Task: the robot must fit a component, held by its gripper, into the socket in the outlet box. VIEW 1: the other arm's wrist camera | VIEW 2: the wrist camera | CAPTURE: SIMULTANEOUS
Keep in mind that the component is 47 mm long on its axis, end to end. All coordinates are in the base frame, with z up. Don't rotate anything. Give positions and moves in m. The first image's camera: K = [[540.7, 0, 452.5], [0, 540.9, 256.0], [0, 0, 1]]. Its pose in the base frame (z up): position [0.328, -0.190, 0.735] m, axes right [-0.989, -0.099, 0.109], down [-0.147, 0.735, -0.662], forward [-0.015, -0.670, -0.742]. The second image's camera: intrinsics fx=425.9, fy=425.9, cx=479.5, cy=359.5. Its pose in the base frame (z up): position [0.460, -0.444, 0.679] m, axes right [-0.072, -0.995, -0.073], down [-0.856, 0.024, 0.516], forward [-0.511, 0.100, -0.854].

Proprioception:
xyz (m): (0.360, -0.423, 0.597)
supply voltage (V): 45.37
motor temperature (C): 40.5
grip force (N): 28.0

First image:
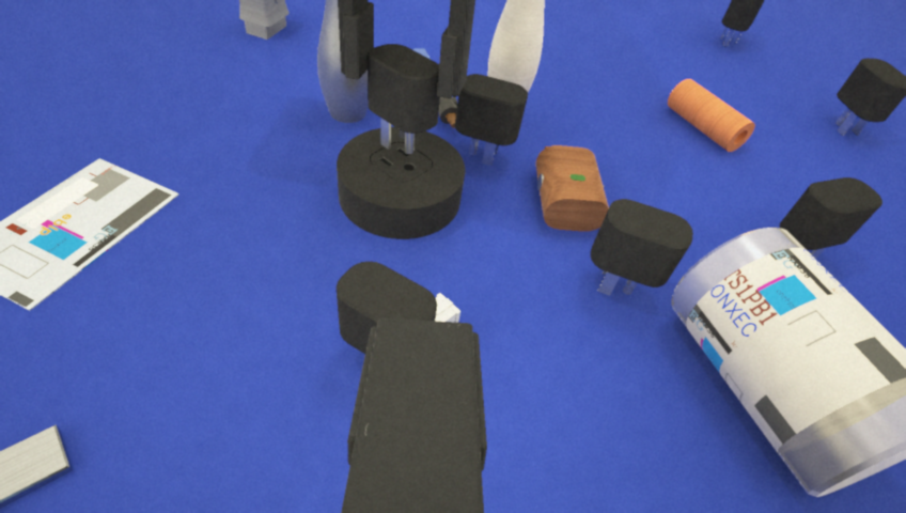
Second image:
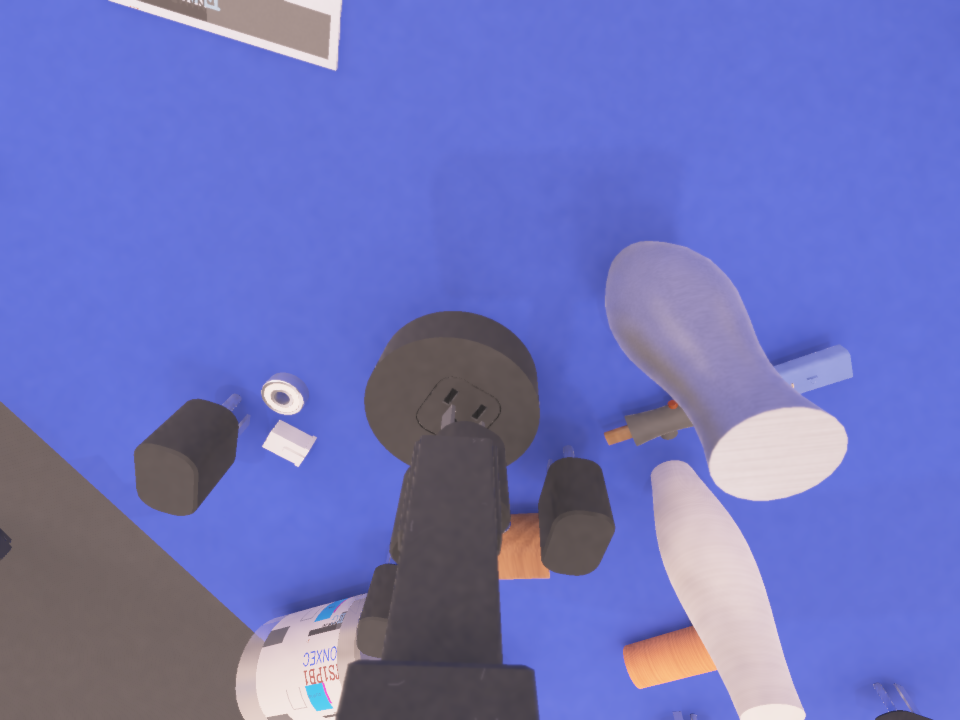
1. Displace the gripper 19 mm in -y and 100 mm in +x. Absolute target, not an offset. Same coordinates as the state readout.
(0.460, -0.442, 0.597)
